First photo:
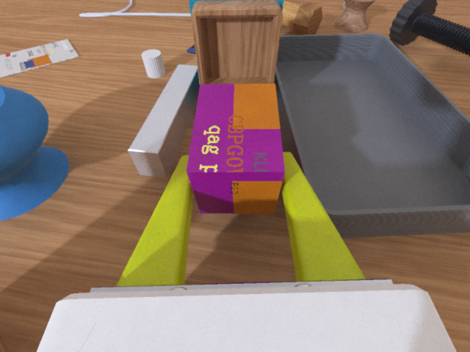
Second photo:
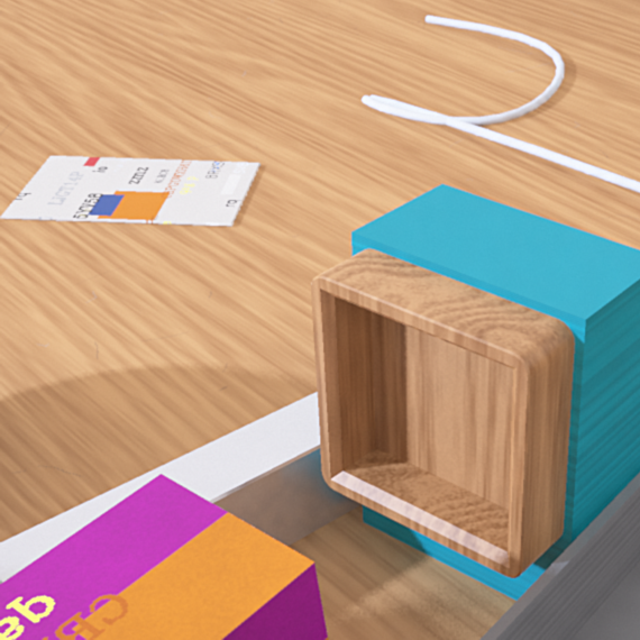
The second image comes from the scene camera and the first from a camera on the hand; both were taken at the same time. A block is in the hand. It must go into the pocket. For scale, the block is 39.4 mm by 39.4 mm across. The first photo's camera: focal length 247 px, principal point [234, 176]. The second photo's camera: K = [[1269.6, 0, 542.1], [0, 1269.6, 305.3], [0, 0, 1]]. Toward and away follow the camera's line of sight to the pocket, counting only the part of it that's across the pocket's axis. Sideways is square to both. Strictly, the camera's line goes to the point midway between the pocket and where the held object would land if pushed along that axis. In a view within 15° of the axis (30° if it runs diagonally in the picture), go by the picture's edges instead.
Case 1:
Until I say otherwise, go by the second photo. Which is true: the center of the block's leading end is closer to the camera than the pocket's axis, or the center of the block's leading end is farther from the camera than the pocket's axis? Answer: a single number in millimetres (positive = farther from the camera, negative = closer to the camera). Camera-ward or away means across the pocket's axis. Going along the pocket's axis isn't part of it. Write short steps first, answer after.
The second photo: leading end at [252, 595], pocket at [415, 428]
The first photo: leading end at [238, 112], pocket at [237, 56]
Let g be the gap along the axis, d the offset away from the second photo's camera, and s the offset downward in the second photo
s ≈ 6.7 mm
In the second photo it looks 41.7 mm out along the axis: 0.78 g + 0.63 d - 0.01 s = 41.7
In the first photo it looks -1.0 mm across the axis (right is positive): -0.69 d + 0.72 s = -1.0
Solving: g = 46.7 mm, d = 8.4 mm
=> 8.4
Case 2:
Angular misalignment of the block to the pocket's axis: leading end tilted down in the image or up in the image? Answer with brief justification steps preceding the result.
Leading end at [252, 595]
10 mm back along its center line: [210, 629]
If it were straight, that would be at [211, 626]
The difference has a component of 1.5 px down in the image
At about 5.63 px/mm, that's 1.5 / 5.63 = 0.3 mm
Its tail end leans asin(0.3 / 10) = 2° that way, so its leading end points up in the image
=> up
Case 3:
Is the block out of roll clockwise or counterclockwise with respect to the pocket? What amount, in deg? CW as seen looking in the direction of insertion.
1° counterclockwise
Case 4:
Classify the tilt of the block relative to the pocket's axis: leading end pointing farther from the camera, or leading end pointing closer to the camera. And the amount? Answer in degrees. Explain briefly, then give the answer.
Leading end at [252, 595]
10 mm back along its center line: [210, 629]
If it were straight, that would be at [211, 626]
The difference has a component of 2.5 px farther from the camera
At about 2.7 px/mm, that's 2.5 / 2.7 = 0.9 mm
Its tail end leans asin(0.9 / 10) = 5° that way, so its leading end points closer to the camera
=> 5° closer
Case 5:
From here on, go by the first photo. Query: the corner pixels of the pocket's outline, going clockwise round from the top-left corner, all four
[199, 19], [274, 18], [267, 86], [206, 87]
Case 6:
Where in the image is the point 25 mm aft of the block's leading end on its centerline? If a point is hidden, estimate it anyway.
[237, 144]
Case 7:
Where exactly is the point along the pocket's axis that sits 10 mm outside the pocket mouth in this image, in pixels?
[237, 63]
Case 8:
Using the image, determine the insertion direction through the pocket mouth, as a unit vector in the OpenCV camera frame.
[-0.02, -0.78, 0.62]
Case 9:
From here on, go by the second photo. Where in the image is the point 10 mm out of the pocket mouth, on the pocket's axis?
[383, 452]
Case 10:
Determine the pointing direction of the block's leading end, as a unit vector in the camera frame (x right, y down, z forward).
[0.59, -0.46, 0.66]
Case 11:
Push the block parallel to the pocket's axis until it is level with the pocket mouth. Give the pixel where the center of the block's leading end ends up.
[413, 470]
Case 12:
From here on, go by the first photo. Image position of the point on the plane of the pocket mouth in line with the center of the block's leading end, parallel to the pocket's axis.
[236, 71]
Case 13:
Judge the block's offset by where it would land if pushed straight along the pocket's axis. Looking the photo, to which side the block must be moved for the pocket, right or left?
Right
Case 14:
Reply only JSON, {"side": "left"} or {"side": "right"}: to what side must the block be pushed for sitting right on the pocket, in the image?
{"side": "right"}
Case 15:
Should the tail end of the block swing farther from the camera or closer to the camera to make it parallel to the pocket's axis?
closer
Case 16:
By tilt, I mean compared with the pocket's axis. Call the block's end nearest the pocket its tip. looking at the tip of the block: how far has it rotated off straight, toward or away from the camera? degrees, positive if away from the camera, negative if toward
-5°
